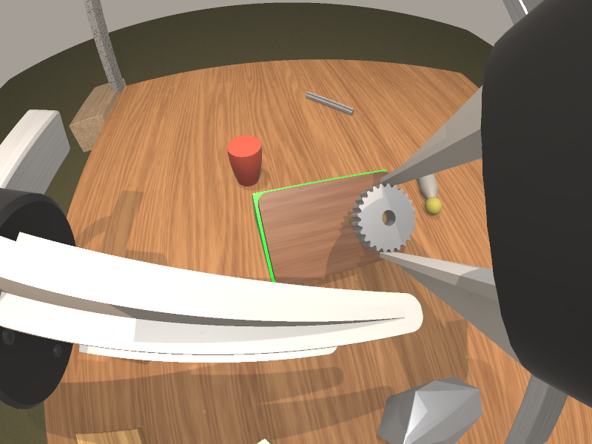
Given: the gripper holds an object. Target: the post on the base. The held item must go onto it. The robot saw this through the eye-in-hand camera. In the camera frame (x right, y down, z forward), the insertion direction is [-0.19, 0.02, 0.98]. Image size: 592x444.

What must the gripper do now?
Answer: It's lined up and straight, so push it straight on.

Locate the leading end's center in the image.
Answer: (380, 218)

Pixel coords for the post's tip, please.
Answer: (379, 218)

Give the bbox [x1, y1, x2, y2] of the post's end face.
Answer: [373, 211, 385, 225]

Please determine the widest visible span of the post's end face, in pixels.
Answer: 14 px

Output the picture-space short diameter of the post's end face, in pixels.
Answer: 12 px

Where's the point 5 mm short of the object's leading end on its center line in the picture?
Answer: (384, 218)

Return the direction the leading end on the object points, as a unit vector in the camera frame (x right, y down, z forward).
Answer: [-0.19, 0.02, 0.98]

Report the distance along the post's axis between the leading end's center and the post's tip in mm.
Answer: 1.5 mm

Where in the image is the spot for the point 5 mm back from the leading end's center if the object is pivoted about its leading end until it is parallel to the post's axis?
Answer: (384, 218)

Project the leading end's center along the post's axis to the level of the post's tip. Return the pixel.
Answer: (379, 218)

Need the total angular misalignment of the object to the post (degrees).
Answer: 0°
